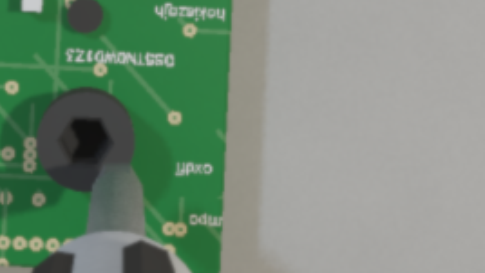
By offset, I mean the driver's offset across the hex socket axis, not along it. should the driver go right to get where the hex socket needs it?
no
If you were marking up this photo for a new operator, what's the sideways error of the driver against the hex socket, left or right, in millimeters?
Right, 4 mm
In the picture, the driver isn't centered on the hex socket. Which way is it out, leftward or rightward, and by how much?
Rightward, 4 mm
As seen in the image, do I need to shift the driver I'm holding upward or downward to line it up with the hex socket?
upward
